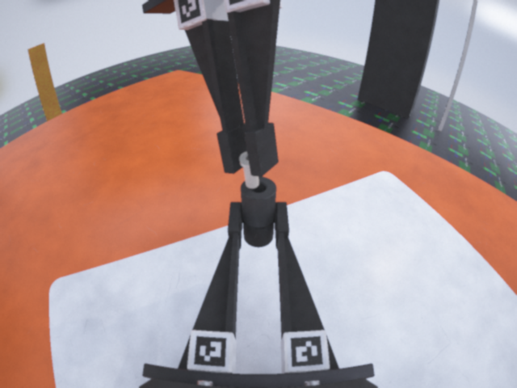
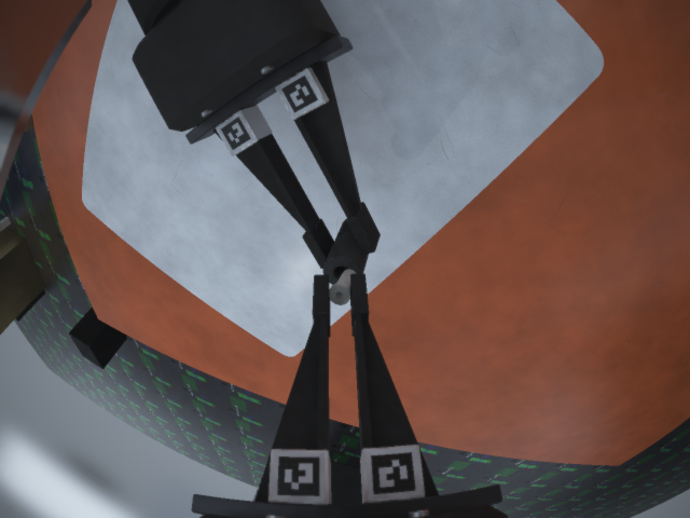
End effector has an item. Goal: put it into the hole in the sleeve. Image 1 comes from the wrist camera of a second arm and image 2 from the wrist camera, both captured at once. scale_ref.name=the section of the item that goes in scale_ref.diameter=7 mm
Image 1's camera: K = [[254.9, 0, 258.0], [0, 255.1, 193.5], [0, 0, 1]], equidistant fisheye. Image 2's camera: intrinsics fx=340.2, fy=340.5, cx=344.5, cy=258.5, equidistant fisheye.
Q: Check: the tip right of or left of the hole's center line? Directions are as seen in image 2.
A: Right

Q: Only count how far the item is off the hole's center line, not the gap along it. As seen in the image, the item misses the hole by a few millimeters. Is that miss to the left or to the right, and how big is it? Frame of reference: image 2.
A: To the right, 3.7 mm

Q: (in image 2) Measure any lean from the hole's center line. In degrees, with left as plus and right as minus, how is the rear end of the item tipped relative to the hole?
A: +5°

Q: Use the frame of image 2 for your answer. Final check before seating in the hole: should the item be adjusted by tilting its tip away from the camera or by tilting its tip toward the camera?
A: It should be adjusted by tilting its tip 11° toward the camera.

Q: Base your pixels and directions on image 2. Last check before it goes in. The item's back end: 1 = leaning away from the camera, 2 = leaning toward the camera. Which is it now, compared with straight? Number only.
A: 2
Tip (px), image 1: x=252, y=183
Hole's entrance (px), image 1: x=258, y=186
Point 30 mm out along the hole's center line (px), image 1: x=258, y=136
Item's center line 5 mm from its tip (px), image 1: x=251, y=177
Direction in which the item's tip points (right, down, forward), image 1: [0.06, 0.60, 0.80]
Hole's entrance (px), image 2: x=342, y=273
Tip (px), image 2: x=349, y=276
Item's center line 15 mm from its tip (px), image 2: x=341, y=291
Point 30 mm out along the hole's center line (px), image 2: x=326, y=318
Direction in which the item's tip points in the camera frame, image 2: [0.25, -0.38, 0.89]
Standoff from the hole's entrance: 0.9 mm
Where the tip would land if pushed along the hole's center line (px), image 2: x=350, y=274
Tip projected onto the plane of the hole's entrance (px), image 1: x=252, y=184
